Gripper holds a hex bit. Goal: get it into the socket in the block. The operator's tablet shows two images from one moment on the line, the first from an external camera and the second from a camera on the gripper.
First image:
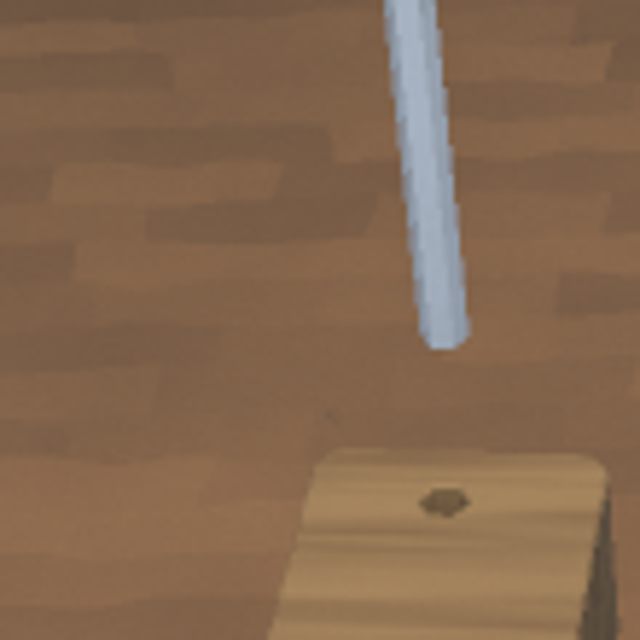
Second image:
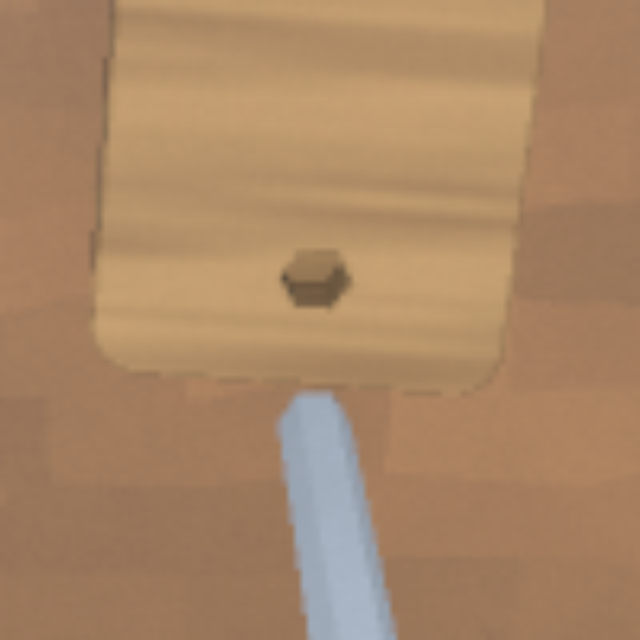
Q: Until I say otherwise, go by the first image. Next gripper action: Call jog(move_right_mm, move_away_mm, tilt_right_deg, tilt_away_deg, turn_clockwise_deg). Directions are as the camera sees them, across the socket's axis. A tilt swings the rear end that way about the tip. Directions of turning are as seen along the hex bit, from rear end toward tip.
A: jog(-2.1, -3.1, 0, 0, 4)
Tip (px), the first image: (444, 337)
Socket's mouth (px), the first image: (443, 500)
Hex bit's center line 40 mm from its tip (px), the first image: (412, 35)
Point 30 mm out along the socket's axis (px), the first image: (420, 289)
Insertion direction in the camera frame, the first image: [0.02, 0.75, 0.66]
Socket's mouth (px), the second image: (316, 281)
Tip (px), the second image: (313, 421)
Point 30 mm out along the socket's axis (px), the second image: (347, 430)
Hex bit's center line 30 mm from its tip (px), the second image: (348, 616)
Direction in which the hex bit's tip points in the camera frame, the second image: [0.00, -0.29, 0.96]
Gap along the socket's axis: 21 mm
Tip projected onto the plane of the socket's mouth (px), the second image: (295, 318)
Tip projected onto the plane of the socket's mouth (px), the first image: (460, 482)
